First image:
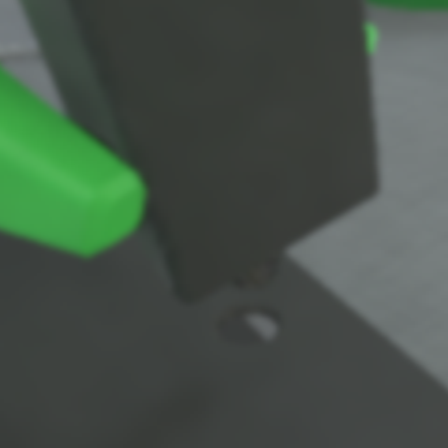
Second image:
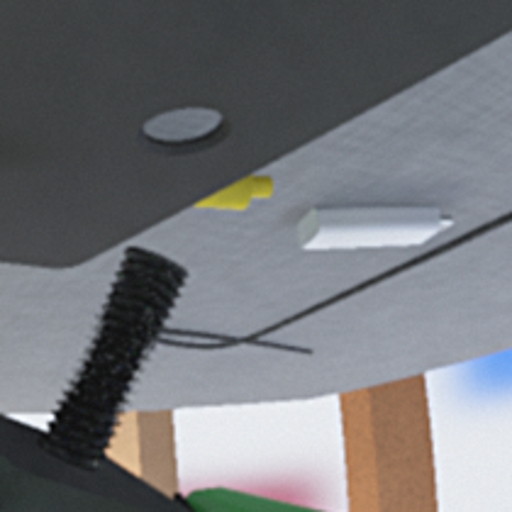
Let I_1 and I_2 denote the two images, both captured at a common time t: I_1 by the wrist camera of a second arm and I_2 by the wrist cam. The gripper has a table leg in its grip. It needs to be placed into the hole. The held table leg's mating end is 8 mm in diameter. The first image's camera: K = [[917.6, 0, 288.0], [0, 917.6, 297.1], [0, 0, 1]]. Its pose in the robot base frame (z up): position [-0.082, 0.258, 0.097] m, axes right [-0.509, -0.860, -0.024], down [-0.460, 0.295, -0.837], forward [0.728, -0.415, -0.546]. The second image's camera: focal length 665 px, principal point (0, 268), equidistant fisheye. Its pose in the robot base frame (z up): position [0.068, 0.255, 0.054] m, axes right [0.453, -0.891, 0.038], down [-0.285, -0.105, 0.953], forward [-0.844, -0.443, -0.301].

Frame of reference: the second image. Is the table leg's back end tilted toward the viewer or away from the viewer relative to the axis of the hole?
away
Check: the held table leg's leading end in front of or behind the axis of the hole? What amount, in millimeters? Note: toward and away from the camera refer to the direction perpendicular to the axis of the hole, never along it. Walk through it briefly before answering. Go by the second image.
The second image: tip at (158, 260), hole at (184, 133)
The first image: tip at (252, 266), hole at (246, 323)
Let g be the gap along the axis, d the offset away from the second image's camera, and s the offset to the right in the second image
s ≈ -4.9 mm
In the second image it looks 13.3 mm out along the axis: 0.89 g + 0.46 d + 0.02 s = 13.3
In the first image it looks 1.3 mm across the axis (right is positive): 0.94 d + 0.34 s = 1.3
Solving: g = 13.4 mm, d = 3.2 mm
=> behind, 3.2 mm
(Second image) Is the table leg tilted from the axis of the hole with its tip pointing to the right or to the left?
right
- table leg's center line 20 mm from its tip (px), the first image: (232, 185)
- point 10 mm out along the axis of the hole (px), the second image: (197, 215)
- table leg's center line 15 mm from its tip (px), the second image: (102, 385)
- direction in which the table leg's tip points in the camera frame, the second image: [0.42, -0.90, 0.07]
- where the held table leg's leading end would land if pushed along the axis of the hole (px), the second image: (144, 151)
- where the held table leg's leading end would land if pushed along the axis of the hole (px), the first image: (256, 344)
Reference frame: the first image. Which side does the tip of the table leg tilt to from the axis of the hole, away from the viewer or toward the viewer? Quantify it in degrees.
away, 30 degrees
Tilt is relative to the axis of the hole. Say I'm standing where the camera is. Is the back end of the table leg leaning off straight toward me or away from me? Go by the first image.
Toward
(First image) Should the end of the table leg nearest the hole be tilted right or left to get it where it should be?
left
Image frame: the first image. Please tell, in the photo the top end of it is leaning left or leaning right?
left
